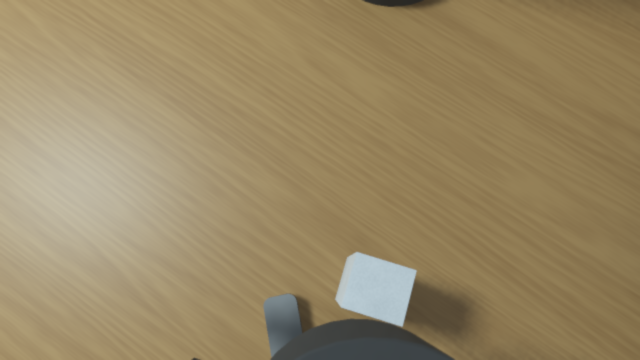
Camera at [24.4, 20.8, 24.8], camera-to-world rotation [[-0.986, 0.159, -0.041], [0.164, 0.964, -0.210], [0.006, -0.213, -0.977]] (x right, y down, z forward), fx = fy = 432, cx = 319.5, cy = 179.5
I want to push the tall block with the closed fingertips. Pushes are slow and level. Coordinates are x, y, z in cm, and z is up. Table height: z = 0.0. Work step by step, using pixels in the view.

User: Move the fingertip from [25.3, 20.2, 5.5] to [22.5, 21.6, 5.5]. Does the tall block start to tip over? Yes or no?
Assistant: Center of mass: [370, 286]
Path: [294, 265] to [362, 286]
The push is 5.5 cm up, and the edge of the base is 1.3 cm past the center of mass.
Tipping takes table friction over about 0.2, and most tables have more.
Answer: Yes
